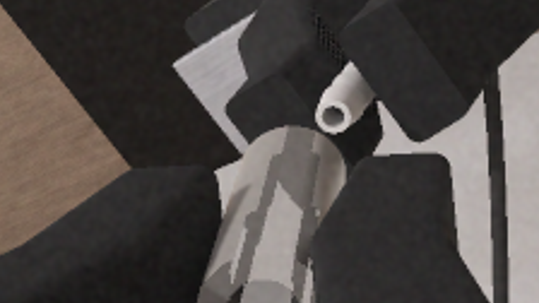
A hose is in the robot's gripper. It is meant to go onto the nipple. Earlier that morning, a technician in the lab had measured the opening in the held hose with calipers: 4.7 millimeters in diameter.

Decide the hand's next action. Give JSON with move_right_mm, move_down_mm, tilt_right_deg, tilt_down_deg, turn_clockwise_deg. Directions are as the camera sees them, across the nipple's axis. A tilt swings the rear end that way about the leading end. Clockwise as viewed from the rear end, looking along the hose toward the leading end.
{"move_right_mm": -1.8, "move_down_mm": 1.9, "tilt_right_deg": -8, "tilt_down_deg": 0, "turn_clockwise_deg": 0}
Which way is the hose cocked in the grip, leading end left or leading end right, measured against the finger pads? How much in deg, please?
left, 8 degrees
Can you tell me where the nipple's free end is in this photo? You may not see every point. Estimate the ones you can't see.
(333, 116)
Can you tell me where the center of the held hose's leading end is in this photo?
(293, 173)
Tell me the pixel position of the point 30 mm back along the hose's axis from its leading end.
(268, 289)
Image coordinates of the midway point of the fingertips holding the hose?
(295, 247)
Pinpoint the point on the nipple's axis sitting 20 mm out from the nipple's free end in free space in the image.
(289, 173)
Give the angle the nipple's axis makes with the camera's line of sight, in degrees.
18 degrees
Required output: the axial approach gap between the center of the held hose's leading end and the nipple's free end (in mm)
26.6 mm
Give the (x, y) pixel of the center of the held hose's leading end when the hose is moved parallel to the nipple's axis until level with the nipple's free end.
(350, 98)
